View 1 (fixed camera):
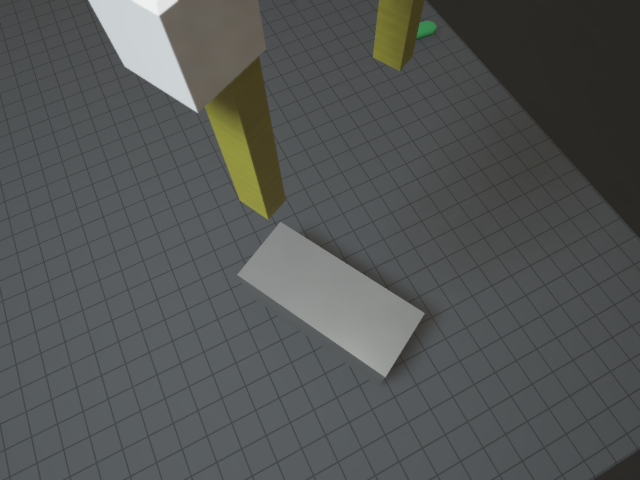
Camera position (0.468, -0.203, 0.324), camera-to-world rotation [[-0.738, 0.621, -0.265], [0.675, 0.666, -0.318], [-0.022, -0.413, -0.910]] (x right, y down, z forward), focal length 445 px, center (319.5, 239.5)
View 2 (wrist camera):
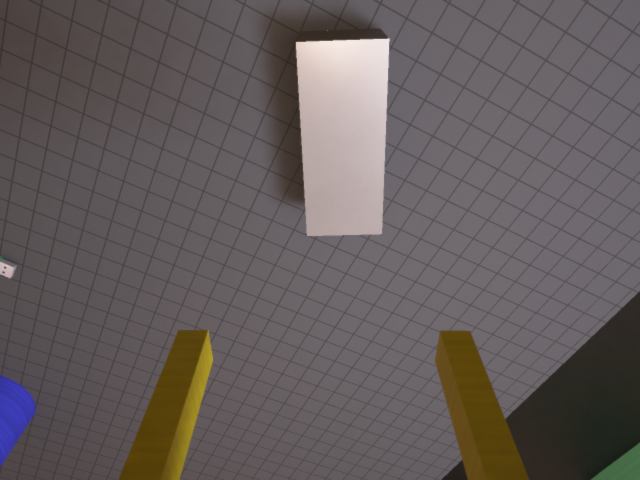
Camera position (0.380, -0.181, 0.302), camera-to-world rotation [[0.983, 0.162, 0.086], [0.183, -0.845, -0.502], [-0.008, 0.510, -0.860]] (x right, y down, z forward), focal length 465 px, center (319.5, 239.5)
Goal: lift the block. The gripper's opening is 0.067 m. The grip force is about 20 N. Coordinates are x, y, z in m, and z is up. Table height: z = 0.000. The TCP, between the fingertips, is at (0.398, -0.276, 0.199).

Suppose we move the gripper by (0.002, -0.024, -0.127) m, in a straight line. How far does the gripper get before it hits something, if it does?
All the way

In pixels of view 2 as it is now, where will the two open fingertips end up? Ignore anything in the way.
(260, 215) and (380, 216)

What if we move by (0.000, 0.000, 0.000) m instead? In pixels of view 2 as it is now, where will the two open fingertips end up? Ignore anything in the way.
(211, 343) and (436, 344)

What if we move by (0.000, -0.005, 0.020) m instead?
(194, 410) and (446, 411)

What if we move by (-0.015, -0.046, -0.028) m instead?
(180, 374) and (349, 374)
